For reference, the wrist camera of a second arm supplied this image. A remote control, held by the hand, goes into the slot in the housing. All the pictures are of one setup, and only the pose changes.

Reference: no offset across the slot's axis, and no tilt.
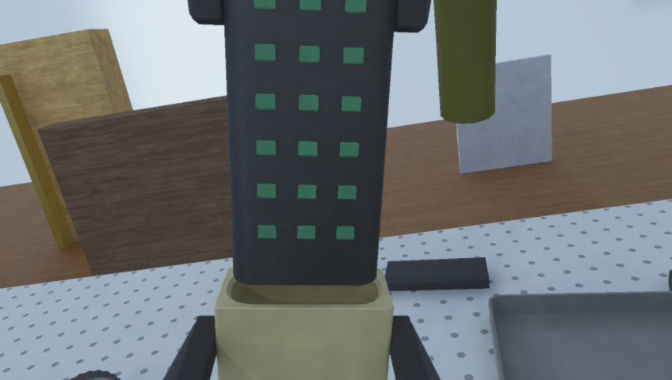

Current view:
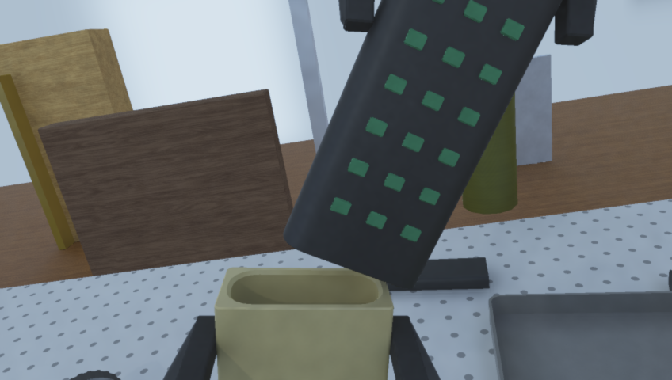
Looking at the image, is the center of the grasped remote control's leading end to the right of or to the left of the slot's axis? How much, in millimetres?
right, 13.4 mm
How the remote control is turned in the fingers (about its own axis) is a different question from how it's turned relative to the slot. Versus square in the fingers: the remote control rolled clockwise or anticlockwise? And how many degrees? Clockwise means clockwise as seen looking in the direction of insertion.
0°
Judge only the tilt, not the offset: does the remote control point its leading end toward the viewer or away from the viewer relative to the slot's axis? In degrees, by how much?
toward, 3°
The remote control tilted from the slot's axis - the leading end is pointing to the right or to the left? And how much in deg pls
left, 21°
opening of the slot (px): [305, 286]
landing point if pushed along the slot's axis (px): [348, 285]
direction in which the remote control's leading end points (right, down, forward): [-0.39, 0.89, 0.24]

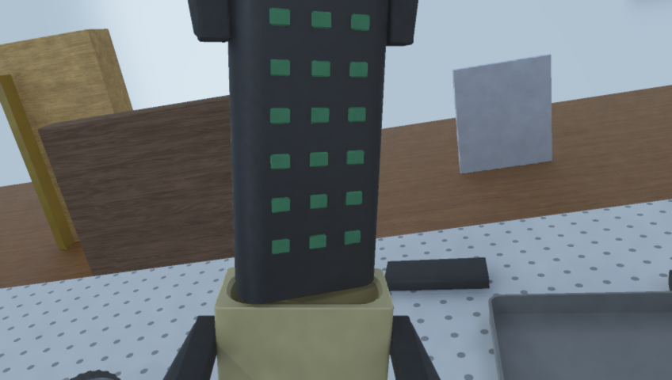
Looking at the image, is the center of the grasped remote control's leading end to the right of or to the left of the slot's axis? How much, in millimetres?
right, 0.5 mm
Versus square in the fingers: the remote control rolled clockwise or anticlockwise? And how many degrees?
anticlockwise, 2°
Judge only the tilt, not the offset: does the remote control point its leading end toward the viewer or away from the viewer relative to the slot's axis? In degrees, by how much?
toward, 3°
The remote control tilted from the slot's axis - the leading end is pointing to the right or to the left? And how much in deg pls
0°
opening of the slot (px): [305, 286]
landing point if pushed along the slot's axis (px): [306, 285]
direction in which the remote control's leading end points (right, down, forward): [-0.03, 0.97, 0.26]

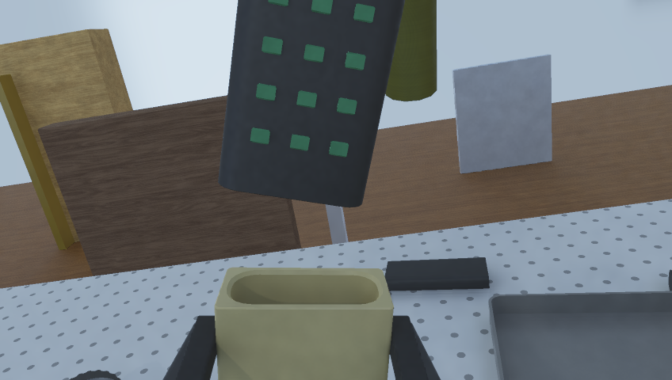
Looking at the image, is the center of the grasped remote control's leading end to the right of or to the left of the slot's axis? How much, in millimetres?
left, 4.6 mm
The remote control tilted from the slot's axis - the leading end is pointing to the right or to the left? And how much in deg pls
left, 8°
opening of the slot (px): [305, 286]
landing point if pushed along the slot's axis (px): [291, 276]
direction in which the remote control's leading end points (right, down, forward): [-0.18, 0.94, 0.30]

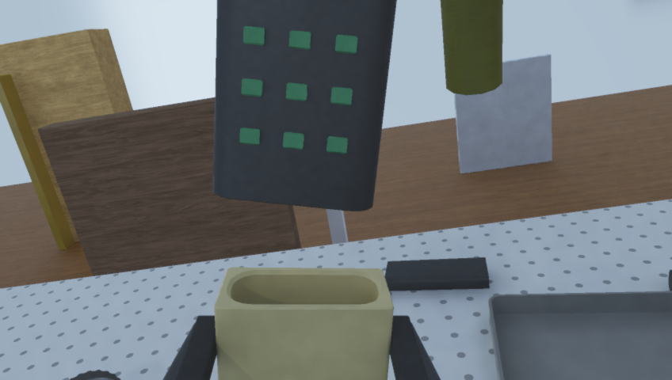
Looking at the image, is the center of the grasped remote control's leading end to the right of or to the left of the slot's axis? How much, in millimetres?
left, 3.7 mm
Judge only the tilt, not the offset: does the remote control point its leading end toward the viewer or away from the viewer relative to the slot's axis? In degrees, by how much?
toward, 3°
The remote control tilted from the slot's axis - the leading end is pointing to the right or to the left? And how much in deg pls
left, 3°
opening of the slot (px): [305, 286]
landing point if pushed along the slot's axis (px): [293, 297]
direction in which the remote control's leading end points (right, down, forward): [-0.09, 0.96, 0.27]

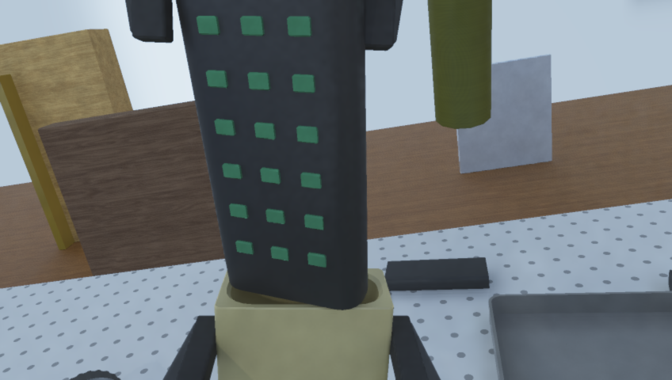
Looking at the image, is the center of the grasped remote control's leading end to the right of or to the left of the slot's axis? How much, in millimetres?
left, 2.5 mm
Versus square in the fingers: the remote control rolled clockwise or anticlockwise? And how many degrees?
clockwise, 21°
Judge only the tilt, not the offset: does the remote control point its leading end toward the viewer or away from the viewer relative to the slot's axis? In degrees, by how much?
away, 10°
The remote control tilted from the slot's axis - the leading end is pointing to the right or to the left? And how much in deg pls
right, 5°
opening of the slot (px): [305, 286]
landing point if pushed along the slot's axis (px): [297, 288]
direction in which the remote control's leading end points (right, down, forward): [0.04, 0.88, 0.48]

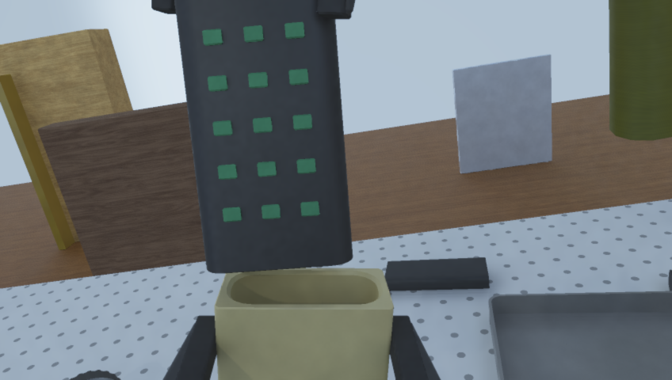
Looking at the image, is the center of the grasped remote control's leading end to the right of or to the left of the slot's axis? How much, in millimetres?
left, 7.6 mm
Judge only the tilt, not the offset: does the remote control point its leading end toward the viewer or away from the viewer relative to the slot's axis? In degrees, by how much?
toward, 11°
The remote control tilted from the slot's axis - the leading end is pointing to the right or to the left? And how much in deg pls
right, 6°
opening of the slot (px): [305, 286]
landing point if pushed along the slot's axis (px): [280, 288]
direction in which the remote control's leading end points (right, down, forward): [0.08, 0.99, 0.14]

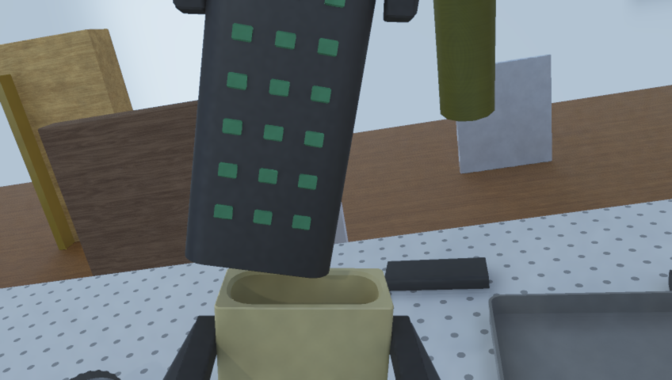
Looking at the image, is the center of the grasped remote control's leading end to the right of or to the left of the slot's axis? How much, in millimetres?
left, 14.3 mm
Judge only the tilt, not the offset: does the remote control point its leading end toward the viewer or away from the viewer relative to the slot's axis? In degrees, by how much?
toward, 2°
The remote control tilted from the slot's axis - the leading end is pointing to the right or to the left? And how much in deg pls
left, 7°
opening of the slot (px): [305, 286]
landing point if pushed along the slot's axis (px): [259, 283]
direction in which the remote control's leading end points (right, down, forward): [-0.16, 0.95, 0.26]
